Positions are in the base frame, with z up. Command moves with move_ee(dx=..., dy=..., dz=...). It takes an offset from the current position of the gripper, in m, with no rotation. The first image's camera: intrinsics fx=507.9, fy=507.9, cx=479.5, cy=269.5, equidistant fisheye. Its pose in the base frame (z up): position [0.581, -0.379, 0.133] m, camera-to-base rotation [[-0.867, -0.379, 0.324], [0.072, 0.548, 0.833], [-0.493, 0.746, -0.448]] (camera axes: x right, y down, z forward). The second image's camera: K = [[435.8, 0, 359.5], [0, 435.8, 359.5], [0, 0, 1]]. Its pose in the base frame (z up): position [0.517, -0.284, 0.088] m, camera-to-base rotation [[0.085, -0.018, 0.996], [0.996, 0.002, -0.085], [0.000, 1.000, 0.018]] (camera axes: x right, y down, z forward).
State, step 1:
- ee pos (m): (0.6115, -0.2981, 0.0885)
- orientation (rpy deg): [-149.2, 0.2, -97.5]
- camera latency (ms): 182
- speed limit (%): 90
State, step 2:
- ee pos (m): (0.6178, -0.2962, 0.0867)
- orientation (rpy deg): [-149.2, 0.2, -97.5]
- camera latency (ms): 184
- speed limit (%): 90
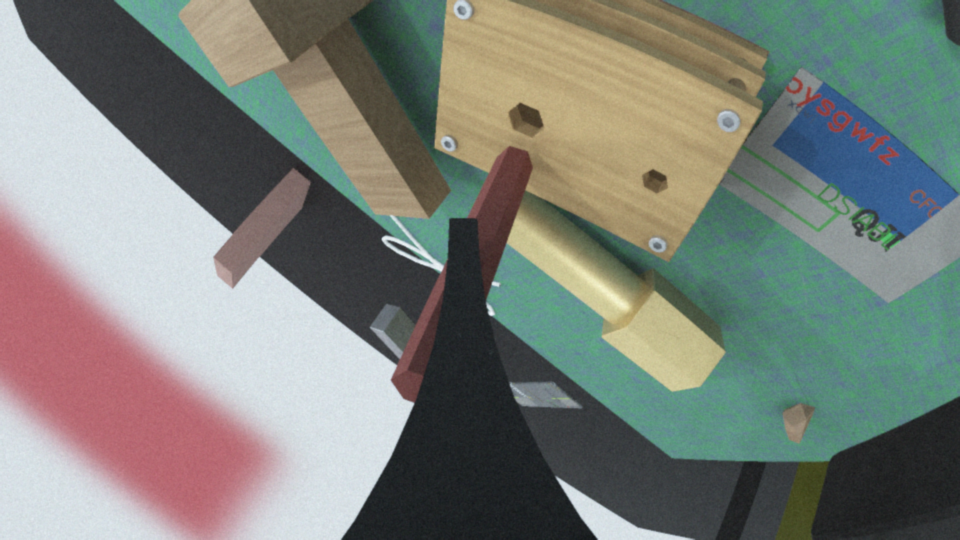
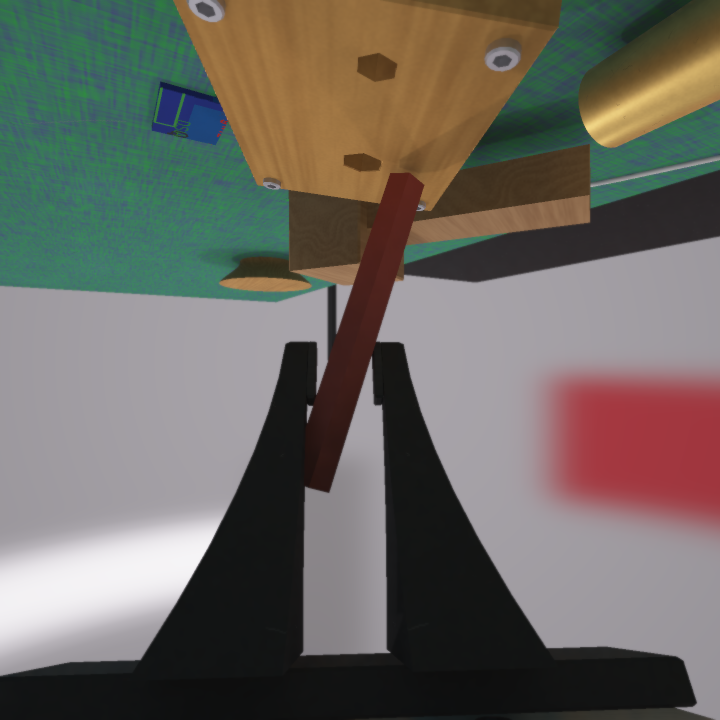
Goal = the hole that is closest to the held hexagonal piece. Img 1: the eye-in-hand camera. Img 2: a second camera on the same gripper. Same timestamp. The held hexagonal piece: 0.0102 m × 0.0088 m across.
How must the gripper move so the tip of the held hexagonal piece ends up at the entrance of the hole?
move_ee(dx=-0.0006, dy=-0.0107, dz=-0.0055)
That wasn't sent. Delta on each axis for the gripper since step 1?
(0.0063, 0.0019, -0.0018)
